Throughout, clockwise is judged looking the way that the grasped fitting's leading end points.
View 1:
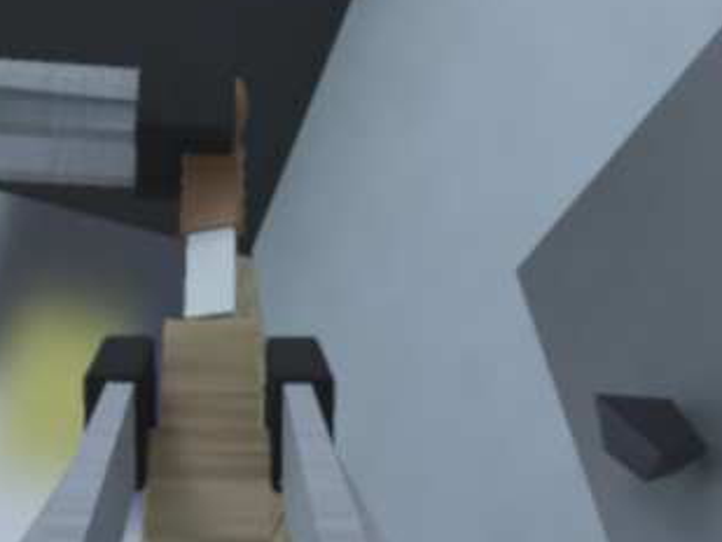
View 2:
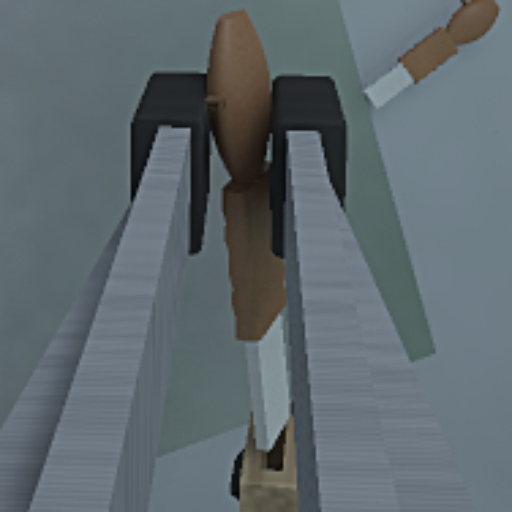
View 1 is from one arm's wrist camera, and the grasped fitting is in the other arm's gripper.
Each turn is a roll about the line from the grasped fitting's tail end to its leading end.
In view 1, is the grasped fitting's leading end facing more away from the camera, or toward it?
toward
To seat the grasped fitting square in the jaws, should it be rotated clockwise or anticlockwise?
anticlockwise
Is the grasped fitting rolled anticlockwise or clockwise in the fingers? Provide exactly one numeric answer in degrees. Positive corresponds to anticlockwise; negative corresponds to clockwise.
-23
